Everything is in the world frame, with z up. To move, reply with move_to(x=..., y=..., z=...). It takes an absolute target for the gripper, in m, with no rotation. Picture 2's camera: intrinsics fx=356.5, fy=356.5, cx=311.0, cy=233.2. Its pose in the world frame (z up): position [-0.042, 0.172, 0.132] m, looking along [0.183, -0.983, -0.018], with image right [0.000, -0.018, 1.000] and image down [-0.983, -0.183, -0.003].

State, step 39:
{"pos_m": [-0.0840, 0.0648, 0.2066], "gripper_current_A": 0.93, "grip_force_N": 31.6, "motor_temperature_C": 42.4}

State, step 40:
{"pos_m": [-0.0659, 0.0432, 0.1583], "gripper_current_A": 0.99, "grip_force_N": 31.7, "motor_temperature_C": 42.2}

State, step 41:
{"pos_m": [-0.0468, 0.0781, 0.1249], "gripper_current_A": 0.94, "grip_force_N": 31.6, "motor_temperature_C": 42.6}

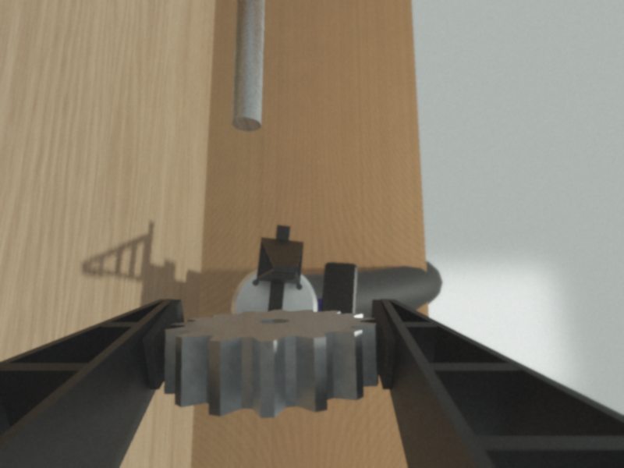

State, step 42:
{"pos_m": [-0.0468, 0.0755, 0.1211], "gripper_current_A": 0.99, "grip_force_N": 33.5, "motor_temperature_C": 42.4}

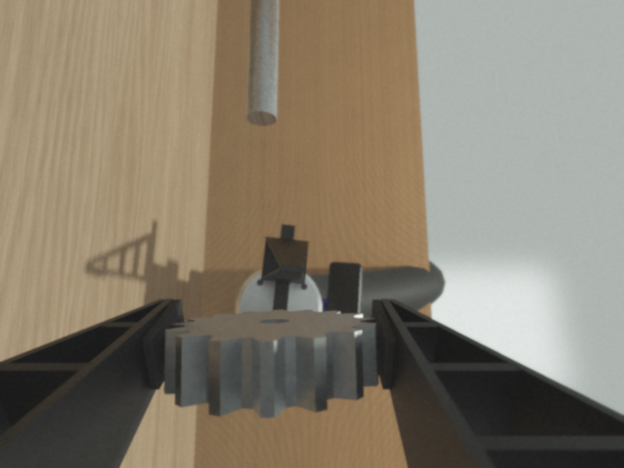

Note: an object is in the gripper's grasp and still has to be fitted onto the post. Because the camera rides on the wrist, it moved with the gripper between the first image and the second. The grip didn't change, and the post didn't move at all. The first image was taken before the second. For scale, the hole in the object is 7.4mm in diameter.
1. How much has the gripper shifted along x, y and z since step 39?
[0.0372, 0.0107, -0.0855]
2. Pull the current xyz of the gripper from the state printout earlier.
[-0.0468, 0.0755, 0.1211]
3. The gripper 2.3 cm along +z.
move_to(x=-0.0468, y=0.0755, z=0.1441)
